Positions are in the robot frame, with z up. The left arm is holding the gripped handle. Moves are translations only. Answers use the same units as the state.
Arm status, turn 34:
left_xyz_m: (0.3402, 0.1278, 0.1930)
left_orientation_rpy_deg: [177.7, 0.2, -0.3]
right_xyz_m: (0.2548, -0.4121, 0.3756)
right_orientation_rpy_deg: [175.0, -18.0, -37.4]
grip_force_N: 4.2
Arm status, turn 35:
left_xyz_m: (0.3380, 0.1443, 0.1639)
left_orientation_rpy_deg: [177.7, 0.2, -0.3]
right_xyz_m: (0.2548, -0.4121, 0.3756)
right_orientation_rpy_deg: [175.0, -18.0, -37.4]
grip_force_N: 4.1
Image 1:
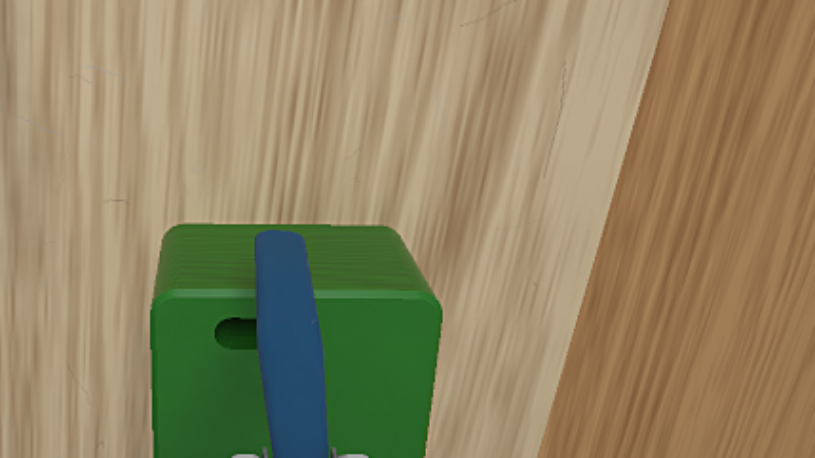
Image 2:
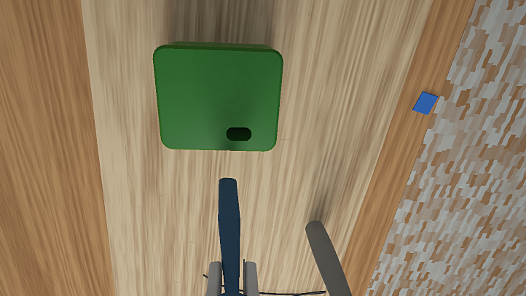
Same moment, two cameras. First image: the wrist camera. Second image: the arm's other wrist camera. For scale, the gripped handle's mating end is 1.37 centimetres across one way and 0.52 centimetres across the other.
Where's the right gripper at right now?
(0.2548, -0.4121, 0.3756)
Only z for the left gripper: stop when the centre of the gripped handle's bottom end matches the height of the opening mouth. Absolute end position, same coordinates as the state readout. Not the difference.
(0.3380, 0.1443, 0.1569)
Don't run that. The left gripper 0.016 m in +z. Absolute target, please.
(0.3380, 0.1443, 0.1799)
